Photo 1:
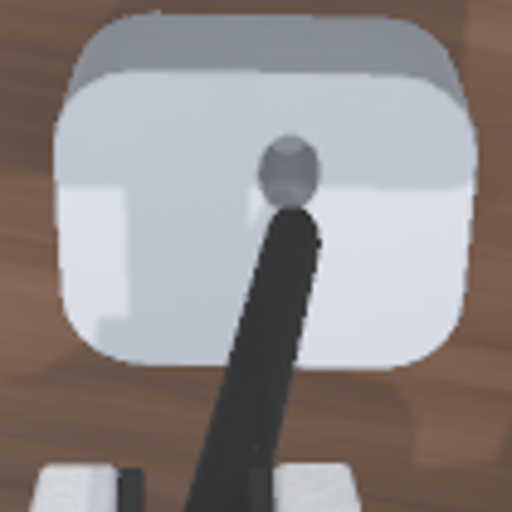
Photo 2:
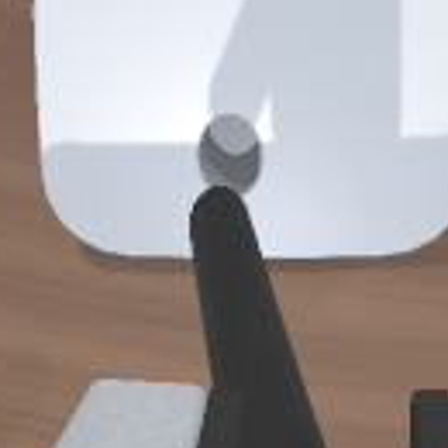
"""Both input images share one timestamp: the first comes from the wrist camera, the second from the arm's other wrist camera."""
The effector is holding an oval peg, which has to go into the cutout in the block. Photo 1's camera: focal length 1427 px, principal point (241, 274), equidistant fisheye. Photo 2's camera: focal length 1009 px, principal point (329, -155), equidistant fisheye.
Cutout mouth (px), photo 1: (289, 174)
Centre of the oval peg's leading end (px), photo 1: (292, 243)
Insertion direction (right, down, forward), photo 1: [0.02, -0.49, 0.87]
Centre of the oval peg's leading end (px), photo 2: (219, 227)
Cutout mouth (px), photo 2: (229, 157)
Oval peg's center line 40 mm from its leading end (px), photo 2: (266, 422)
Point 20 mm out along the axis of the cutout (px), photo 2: (221, 211)
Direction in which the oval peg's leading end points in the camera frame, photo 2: [-0.18, 0.00, 0.98]
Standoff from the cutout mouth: 21 mm
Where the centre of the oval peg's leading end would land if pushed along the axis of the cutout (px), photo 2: (228, 166)
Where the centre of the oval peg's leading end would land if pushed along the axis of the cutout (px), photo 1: (290, 166)

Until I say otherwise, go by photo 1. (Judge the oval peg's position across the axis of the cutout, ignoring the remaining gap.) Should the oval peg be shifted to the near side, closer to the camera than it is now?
No

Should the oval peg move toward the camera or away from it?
away

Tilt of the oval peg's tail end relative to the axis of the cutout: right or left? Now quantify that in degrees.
Left, 7.6°

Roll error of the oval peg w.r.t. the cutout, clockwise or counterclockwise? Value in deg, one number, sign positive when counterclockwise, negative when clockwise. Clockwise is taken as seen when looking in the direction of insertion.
0.0
